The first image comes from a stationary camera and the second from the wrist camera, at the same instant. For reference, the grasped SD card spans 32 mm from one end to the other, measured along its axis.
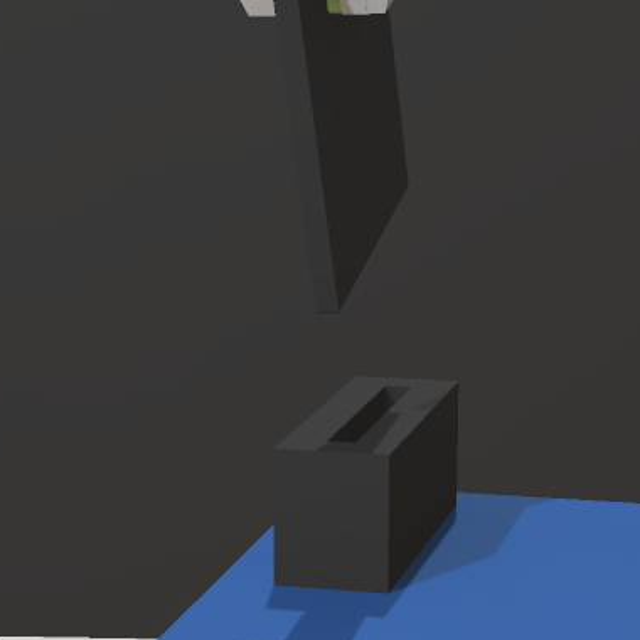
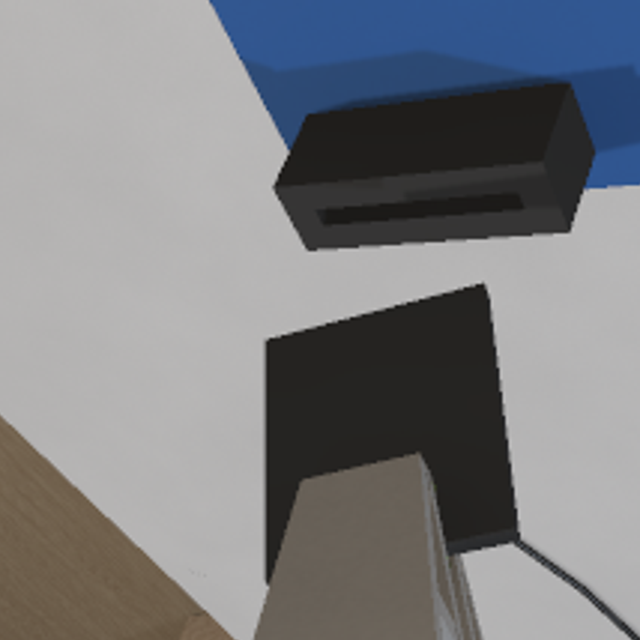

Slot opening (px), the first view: (371, 412)
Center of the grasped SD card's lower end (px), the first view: (364, 248)
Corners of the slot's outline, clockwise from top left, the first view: (326, 441), (385, 385), (412, 387), (355, 442)
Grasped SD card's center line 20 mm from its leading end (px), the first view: (338, 43)
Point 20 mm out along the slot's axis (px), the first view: (373, 195)
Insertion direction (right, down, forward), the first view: [0.02, 0.97, 0.25]
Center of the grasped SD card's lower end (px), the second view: (375, 317)
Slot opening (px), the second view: (416, 209)
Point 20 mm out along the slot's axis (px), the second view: (362, 346)
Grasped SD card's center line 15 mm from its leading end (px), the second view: (381, 424)
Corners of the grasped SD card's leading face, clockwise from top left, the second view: (264, 338), (484, 281), (489, 294), (271, 351)
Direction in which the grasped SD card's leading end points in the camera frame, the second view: [0.03, -0.76, 0.65]
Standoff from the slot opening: 15 mm
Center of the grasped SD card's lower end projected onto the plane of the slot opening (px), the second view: (415, 215)
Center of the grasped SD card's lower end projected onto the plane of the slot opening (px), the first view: (362, 411)
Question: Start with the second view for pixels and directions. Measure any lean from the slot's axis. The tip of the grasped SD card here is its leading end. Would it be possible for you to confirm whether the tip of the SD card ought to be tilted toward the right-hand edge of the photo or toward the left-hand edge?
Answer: It ought to be tilted toward the right-hand edge.
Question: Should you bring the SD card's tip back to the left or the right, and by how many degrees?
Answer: The right, 17.6°
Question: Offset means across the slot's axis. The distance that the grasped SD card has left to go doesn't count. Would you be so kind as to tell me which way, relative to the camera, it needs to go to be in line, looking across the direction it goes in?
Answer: Toward the camera
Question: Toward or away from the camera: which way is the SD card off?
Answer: Away from the camera
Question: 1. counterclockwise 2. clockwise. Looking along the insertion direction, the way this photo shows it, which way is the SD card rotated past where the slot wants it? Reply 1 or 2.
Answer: 2
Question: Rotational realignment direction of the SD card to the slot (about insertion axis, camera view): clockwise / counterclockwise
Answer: counterclockwise
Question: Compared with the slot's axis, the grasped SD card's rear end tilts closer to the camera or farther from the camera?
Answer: Closer
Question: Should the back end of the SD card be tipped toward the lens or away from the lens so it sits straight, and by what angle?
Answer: Away from the lens, 9.8°
